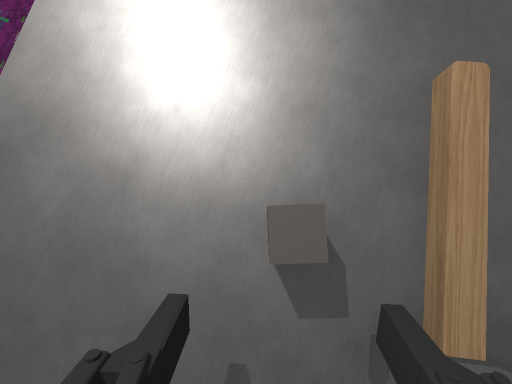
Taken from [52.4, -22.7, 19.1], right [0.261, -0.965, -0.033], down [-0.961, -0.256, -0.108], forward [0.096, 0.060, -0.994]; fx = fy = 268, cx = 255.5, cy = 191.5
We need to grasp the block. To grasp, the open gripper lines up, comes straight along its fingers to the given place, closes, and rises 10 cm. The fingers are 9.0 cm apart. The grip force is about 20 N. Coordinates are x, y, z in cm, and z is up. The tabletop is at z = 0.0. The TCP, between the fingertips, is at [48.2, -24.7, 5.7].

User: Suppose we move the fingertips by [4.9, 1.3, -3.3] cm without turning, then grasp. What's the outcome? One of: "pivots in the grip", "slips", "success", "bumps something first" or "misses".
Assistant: success

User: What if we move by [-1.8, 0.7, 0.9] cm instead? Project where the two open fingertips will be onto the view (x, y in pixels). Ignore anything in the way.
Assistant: [156, 356] and [361, 367]

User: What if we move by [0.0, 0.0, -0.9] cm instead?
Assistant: [194, 306] and [370, 315]

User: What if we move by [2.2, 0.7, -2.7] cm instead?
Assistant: [200, 256] and [354, 262]

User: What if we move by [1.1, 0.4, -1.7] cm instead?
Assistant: [197, 280] and [363, 288]

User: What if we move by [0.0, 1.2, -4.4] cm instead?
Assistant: [190, 284] and [331, 291]

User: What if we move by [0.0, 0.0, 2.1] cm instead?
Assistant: [174, 331] and [401, 343]
